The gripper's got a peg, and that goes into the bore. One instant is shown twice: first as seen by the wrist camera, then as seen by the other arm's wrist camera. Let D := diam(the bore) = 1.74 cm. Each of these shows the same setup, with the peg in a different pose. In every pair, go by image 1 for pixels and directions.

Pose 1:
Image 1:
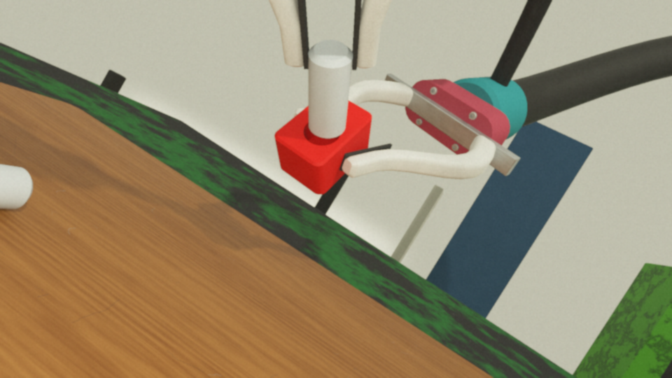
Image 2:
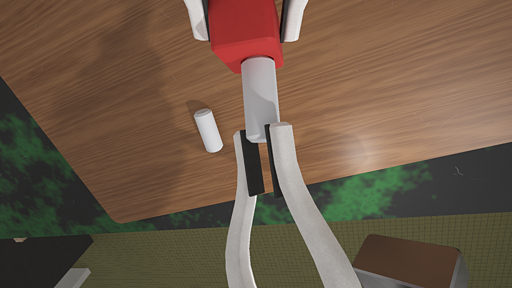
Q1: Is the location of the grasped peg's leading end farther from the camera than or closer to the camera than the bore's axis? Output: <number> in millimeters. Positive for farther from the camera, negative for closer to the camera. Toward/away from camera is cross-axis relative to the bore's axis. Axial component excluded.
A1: 1
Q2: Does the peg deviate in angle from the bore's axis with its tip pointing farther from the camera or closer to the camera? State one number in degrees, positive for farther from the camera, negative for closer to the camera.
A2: -3
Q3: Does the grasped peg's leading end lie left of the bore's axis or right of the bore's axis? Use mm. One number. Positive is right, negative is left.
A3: 2
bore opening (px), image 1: [322, 131]
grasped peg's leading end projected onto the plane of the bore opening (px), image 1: [326, 128]
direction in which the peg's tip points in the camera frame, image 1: [-0.06, 0.59, 0.81]

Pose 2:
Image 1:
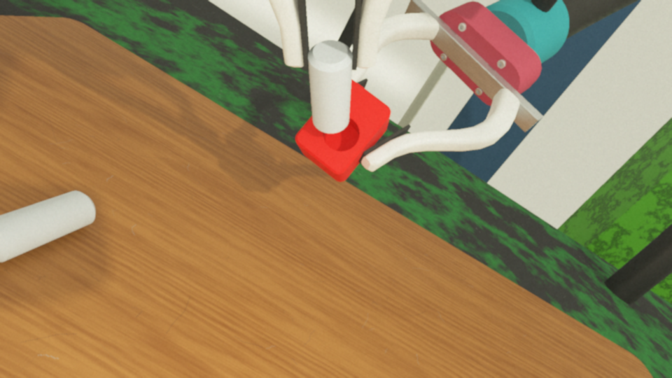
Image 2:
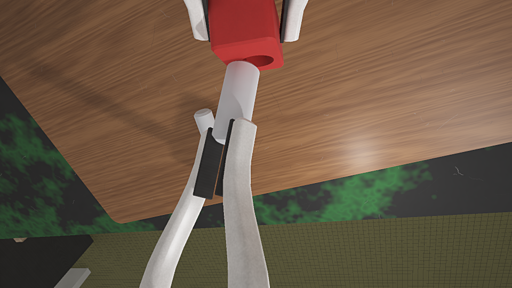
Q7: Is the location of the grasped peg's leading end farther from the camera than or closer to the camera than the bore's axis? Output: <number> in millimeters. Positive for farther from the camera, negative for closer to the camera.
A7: 6
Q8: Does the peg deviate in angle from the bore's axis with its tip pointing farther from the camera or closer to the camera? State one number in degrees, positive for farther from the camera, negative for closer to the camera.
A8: -20
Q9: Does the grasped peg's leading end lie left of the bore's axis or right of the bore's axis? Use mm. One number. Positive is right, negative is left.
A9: -4
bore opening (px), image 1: [341, 133]
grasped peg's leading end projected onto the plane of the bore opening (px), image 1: [331, 123]
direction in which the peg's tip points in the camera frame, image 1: [-0.01, 0.48, 0.87]
